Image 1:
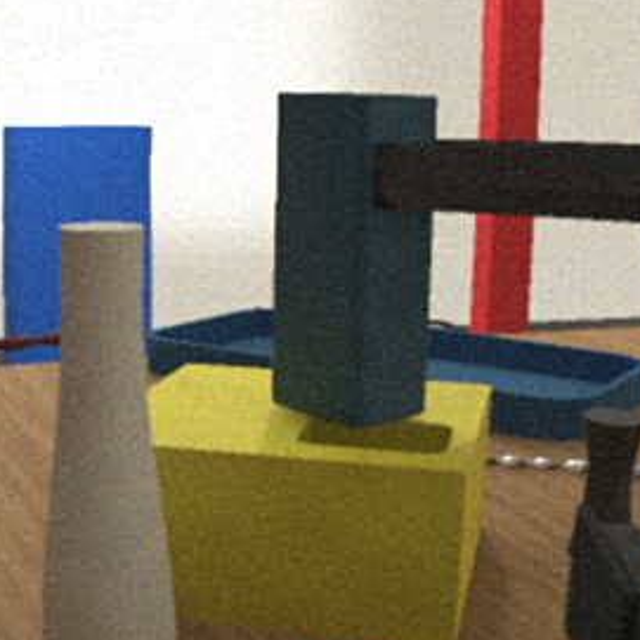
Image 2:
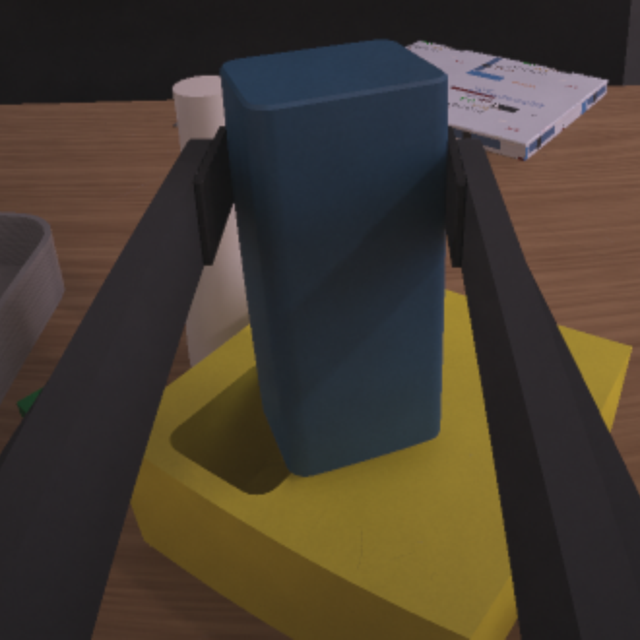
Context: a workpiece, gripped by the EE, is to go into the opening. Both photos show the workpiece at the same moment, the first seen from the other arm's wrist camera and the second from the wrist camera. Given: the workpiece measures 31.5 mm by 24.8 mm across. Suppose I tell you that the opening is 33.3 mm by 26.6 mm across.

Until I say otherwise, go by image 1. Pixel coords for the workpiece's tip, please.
[347, 407]
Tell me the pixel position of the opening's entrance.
[377, 433]
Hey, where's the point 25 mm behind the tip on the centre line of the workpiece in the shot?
[350, 304]
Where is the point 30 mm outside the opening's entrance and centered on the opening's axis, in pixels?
[382, 302]
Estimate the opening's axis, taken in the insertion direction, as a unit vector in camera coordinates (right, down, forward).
[-0.02, 0.97, 0.26]
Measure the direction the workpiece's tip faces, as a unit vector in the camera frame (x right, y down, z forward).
[-0.02, 0.96, 0.28]
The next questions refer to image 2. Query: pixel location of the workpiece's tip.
[349, 419]
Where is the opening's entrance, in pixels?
[262, 423]
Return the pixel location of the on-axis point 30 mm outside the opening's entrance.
[247, 310]
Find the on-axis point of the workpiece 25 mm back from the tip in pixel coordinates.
[343, 324]
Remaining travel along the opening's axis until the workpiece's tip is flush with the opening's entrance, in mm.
1.8 mm
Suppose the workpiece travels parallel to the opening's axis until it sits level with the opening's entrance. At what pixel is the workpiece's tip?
[349, 425]
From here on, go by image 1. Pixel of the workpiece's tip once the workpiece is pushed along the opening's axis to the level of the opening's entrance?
[347, 414]
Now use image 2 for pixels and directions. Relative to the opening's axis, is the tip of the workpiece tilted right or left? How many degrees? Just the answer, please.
Right, 1°
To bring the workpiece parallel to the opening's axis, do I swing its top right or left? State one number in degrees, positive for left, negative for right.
-1
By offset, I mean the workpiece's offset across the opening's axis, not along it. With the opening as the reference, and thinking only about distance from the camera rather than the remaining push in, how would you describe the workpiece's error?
Closer to the camera than the target
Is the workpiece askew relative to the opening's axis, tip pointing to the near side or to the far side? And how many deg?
Near side, 1°
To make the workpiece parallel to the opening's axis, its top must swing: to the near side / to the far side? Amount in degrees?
Near side, 1°
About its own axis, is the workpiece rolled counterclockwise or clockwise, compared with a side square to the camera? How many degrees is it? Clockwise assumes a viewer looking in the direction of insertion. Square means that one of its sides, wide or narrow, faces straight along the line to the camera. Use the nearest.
Counterclockwise, 18°
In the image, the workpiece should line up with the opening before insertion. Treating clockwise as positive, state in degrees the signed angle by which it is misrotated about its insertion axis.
+35°
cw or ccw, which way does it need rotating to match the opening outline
ccw
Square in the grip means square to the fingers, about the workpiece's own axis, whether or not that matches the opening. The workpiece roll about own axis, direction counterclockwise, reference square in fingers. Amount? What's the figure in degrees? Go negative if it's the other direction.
22
